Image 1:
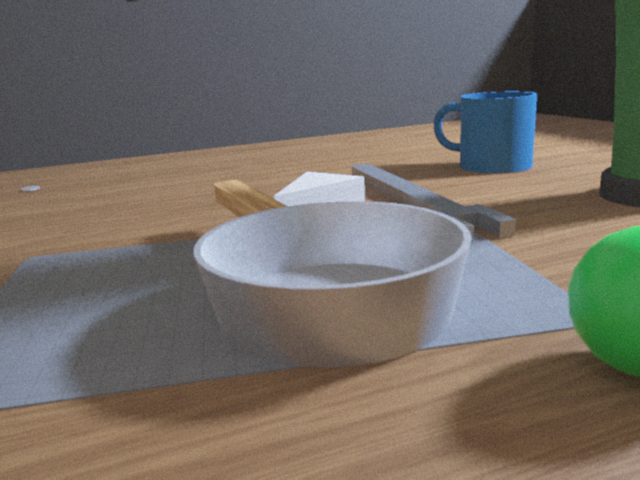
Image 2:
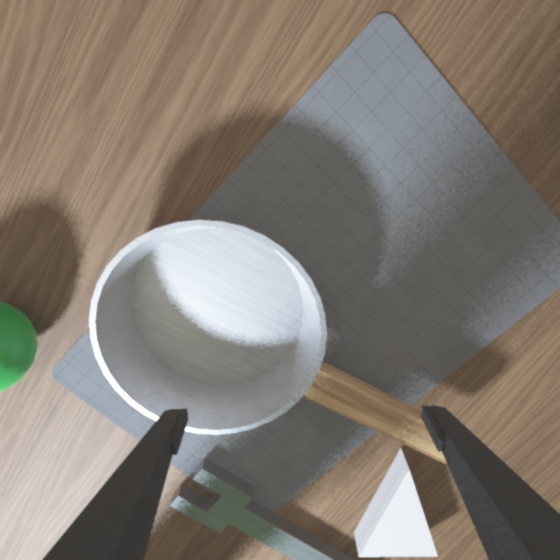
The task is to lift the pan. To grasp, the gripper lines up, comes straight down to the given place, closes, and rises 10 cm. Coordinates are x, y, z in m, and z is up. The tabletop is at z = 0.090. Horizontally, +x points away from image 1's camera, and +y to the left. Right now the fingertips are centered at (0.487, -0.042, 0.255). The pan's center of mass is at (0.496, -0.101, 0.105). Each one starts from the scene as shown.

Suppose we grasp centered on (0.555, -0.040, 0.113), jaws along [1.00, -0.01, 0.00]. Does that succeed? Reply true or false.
false

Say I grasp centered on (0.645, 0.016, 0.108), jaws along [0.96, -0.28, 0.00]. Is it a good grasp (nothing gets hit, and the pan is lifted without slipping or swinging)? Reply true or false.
false
